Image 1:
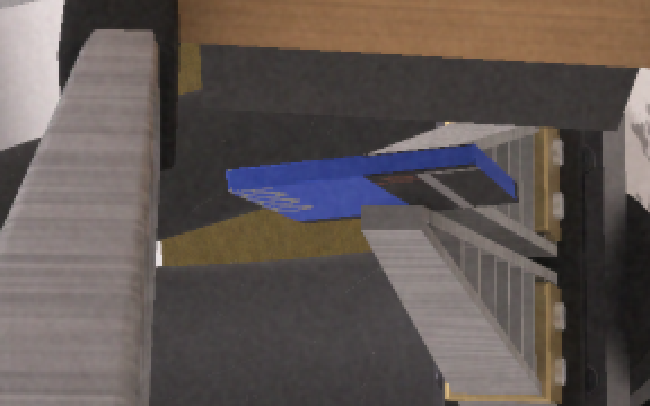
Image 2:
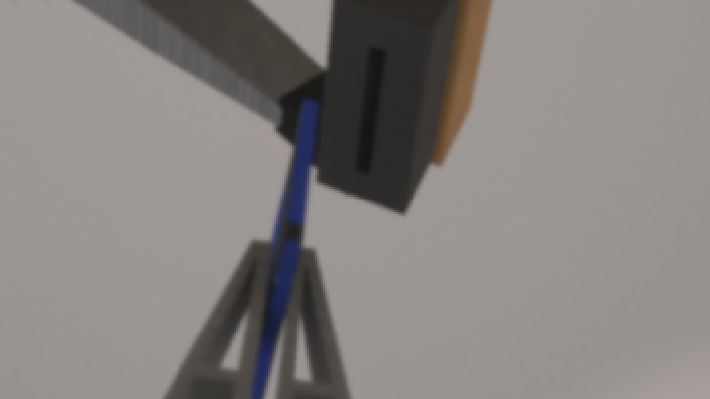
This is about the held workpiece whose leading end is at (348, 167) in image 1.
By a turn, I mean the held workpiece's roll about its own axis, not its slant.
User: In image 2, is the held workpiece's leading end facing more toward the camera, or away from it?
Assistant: away
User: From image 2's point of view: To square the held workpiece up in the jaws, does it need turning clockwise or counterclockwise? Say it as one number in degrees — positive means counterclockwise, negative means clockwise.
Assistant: 5
